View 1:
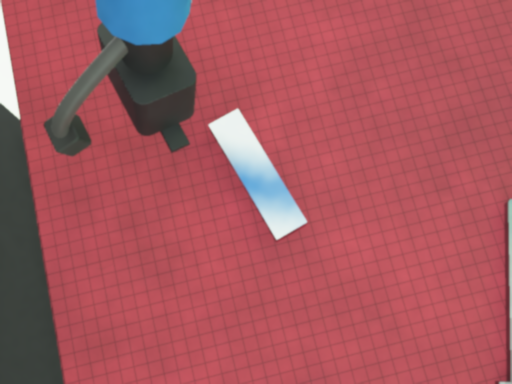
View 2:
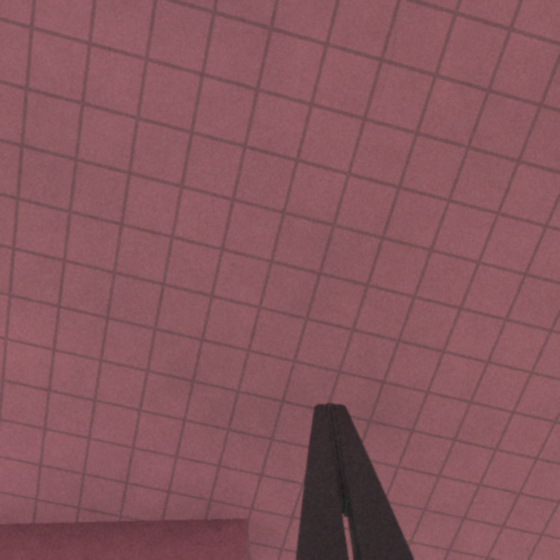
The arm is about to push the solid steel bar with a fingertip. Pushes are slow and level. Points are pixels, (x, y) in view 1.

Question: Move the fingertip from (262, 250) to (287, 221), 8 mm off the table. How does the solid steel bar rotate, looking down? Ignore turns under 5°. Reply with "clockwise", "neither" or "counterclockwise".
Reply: counterclockwise
